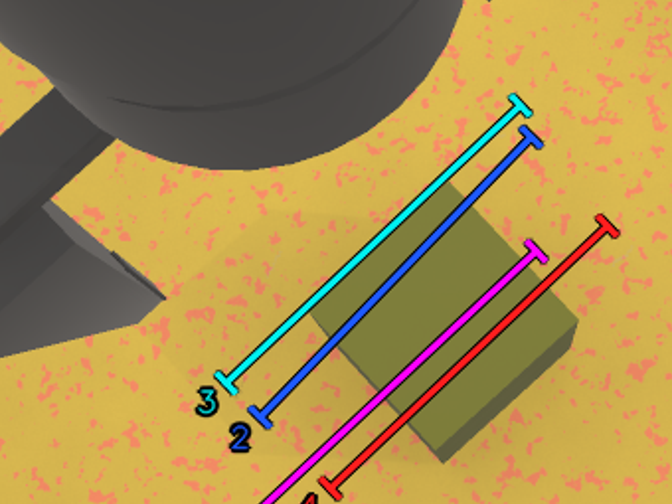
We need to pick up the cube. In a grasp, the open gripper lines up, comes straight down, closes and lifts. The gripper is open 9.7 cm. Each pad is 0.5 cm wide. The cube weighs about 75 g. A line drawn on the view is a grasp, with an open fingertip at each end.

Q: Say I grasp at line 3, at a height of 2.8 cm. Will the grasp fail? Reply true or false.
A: true
